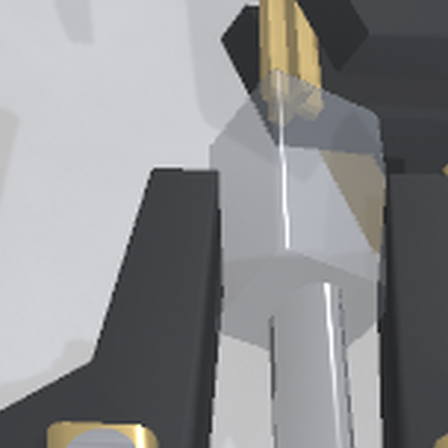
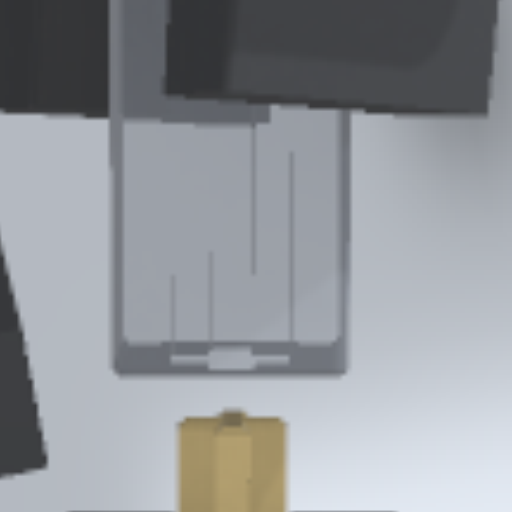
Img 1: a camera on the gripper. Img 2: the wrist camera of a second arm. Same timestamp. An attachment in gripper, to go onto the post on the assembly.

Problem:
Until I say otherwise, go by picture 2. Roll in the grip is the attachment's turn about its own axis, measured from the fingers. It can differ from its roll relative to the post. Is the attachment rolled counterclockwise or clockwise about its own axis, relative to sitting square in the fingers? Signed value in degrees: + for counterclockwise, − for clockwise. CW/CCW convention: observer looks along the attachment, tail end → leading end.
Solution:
-32

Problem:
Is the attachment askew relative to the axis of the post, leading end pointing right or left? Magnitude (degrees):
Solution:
0°

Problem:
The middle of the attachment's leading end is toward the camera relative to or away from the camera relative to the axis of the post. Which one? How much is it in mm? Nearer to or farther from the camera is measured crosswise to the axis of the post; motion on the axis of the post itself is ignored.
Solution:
0.0 mm
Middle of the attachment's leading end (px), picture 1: (293, 130)
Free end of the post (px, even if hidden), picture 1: (292, 107)
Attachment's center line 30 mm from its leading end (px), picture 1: (310, 410)
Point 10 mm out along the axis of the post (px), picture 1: (297, 186)
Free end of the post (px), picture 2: (232, 417)
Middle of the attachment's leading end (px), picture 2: (230, 358)
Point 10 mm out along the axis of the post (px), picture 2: (232, 219)
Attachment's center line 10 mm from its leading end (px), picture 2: (230, 159)
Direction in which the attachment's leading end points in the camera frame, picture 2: [0.00, 0.97, 0.22]
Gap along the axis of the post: 3.0 mm
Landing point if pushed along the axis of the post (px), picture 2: (230, 417)
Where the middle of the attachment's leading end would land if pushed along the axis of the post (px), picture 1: (292, 108)
